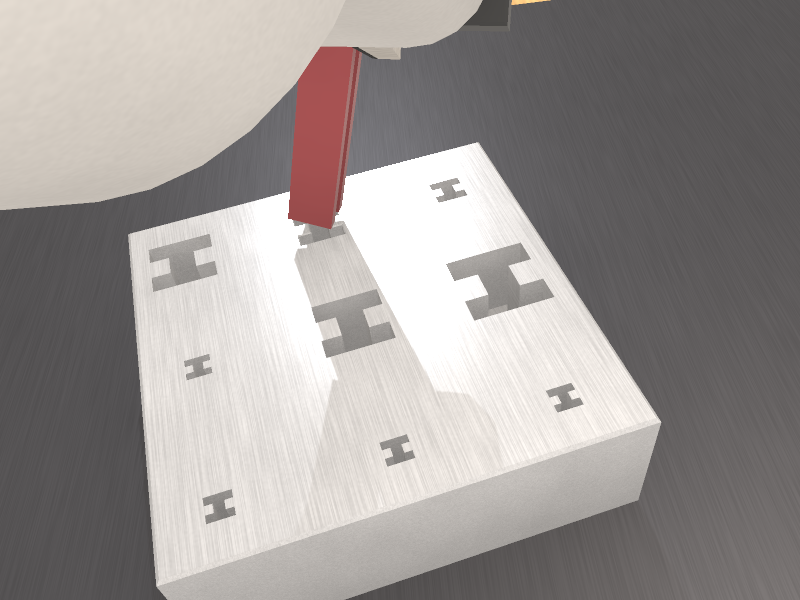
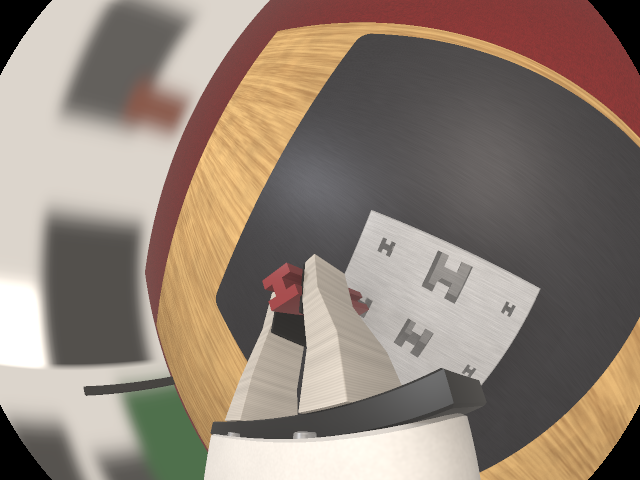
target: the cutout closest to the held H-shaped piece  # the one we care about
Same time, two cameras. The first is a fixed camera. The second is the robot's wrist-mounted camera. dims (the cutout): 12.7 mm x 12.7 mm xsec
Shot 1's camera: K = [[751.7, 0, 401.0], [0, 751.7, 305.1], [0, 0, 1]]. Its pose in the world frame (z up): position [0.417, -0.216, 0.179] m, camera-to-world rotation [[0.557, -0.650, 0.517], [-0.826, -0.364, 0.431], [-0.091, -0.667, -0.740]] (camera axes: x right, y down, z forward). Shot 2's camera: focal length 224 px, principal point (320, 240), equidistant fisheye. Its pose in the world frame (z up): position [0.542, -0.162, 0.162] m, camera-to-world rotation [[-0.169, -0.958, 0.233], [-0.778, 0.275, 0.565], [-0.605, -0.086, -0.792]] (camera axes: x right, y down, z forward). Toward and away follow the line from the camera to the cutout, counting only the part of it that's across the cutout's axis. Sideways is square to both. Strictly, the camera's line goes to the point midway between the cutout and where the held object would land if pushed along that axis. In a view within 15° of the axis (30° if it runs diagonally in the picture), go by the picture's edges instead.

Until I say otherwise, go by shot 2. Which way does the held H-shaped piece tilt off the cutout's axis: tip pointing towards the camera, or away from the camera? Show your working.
Tip at (356, 305)
50 mm back along its center line: (311, 295)
If it were straight, that would be at (300, 323)
The difference has a component of 16.3 px towards the camera
At about 1.76 px/mm, that's 16.3 / 1.76 = 9.3 mm
Its rear end leans asin(9.3 / 50) = 11° that way, so its tip points away from the camera
So: Away

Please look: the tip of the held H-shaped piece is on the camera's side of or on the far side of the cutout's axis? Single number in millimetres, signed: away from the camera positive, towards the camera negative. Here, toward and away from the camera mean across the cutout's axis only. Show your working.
Shot 2: tip at (356, 305), cutout at (359, 304)
Shot 1: tip at (315, 211), cutout at (318, 225)
Let g be the gap along the axis, d the offset away from shot 2's camera, and s the offset downward in shot 2
s ≈ 0.0 mm
In shot 2 it looks 2.4 mm out along the axis: 0.48 g + 0.88 d = 2.4
In shot 1 it looks 3.8 mm out along the axis: 0.76 g + 0.39 d - 0.52 s = 3.8
Solving: g = 5.0 mm, d = 0.0 mm
So: 0.0

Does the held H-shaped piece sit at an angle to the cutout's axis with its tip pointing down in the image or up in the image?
Down

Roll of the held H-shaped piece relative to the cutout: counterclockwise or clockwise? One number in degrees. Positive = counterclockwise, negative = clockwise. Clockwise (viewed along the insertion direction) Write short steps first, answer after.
Across its tip, its midline runs from (351, 297) to (360, 314)
Matched to the cutout, that would run from (348, 300) to (364, 311)
So it's rolled about 28° clockwise
So: -28

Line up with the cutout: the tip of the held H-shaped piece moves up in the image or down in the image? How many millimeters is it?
0.0 mm

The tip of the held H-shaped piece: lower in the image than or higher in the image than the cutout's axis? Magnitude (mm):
0.0 mm
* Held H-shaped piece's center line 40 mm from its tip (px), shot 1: (329, 80)
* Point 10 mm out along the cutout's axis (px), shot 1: (312, 198)
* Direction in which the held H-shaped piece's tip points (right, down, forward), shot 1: [-0.16, 0.73, 0.66]
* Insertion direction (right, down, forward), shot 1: [0.09, 0.67, 0.74]
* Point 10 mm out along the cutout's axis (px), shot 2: (351, 307)
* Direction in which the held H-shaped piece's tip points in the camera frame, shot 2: [0.50, 0.34, 0.79]
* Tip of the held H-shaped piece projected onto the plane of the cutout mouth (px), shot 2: (359, 304)
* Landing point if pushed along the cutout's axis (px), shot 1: (318, 225)
